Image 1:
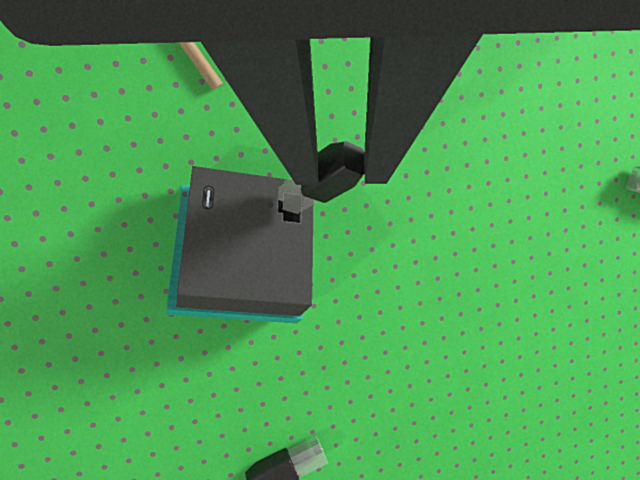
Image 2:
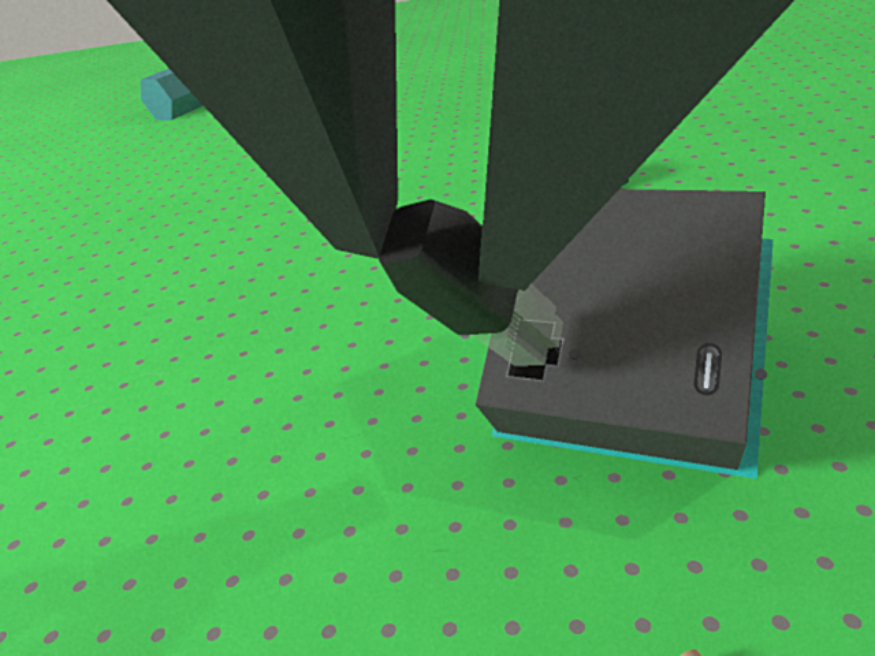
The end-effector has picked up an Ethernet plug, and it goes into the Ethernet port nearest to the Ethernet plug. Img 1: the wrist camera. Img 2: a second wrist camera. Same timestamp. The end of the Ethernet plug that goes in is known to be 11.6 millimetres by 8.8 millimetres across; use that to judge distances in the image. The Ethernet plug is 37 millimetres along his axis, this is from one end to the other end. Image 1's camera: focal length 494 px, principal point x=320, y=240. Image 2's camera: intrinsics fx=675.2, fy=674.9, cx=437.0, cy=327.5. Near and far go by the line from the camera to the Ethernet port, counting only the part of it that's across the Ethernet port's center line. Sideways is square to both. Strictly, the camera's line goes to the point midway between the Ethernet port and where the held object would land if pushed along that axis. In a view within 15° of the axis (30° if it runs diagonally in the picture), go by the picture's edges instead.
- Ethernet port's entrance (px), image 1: x=292, y=208
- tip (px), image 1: x=290, y=197
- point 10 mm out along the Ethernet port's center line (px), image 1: x=298, y=197
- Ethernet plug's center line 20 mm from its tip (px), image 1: x=322, y=177
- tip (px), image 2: x=535, y=336
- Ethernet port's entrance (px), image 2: x=530, y=349
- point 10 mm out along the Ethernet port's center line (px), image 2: x=520, y=328
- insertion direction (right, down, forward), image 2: [0.30, 0.41, 0.86]
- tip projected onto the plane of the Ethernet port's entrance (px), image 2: x=543, y=353
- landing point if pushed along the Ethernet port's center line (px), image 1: x=285, y=206

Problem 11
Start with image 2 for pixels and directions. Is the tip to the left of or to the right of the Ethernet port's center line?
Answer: right

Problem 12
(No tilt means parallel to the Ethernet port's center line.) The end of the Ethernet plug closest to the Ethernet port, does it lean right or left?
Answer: It leans right.

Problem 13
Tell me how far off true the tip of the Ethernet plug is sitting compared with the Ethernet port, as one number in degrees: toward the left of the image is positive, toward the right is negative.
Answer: -17°

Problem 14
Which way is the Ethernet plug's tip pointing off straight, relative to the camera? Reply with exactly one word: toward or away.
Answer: toward

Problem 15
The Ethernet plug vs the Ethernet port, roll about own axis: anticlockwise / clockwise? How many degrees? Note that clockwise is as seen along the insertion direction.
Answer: 0°

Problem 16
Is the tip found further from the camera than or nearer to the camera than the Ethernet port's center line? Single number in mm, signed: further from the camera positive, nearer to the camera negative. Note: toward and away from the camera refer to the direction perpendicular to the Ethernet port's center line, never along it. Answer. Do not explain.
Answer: -2

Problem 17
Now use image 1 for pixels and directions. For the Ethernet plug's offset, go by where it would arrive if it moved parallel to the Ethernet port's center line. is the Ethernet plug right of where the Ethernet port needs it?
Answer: no

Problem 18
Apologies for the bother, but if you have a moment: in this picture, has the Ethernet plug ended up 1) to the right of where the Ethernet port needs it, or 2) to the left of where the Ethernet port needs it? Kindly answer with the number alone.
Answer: 2

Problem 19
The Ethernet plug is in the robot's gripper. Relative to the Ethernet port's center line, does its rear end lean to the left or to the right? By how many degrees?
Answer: 20° right

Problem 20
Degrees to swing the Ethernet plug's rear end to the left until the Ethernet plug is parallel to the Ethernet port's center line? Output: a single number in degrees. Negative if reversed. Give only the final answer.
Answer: 20
